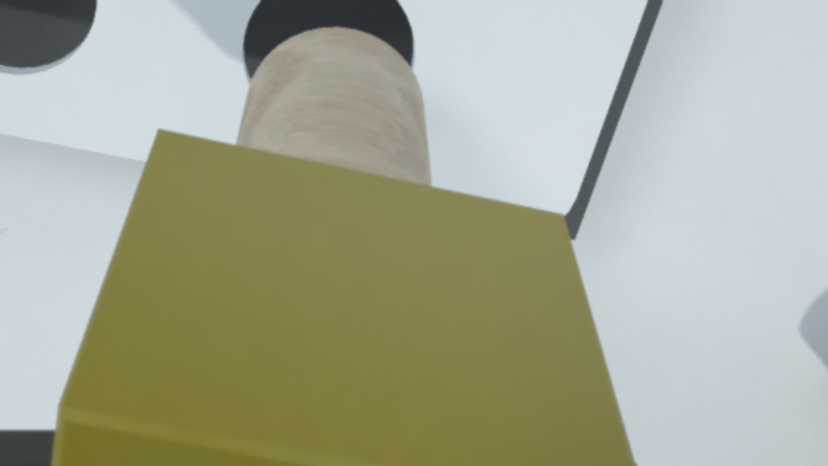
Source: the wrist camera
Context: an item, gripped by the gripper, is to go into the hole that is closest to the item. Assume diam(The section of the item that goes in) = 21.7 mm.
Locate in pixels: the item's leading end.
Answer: (334, 115)

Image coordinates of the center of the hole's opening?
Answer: (328, 55)

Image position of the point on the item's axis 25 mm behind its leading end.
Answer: (328, 211)

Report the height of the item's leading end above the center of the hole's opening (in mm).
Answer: 19.5

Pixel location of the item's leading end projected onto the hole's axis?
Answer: (331, 109)

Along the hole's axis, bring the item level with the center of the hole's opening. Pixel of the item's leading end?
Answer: (332, 61)

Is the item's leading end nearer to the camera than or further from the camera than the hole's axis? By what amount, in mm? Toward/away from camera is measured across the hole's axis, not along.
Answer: 0.8 mm further

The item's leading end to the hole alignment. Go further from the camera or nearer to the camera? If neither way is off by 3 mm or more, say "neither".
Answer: neither

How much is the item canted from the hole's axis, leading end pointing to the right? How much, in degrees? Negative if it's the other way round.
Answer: +2

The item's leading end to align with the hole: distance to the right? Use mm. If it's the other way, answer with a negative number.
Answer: -0.4

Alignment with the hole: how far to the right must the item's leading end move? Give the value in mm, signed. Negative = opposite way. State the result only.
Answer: -0.4

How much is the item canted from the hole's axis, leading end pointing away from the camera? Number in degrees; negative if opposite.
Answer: -1
